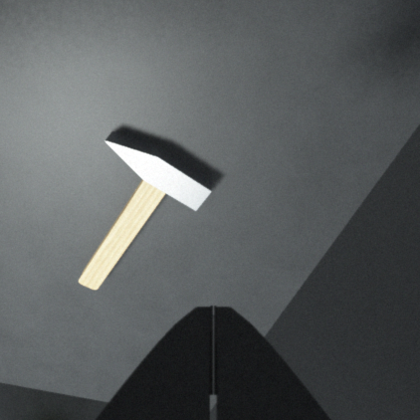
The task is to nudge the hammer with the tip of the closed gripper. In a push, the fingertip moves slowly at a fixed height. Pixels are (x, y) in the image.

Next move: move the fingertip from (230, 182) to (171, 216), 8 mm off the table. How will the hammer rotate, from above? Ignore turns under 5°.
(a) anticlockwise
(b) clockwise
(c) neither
b
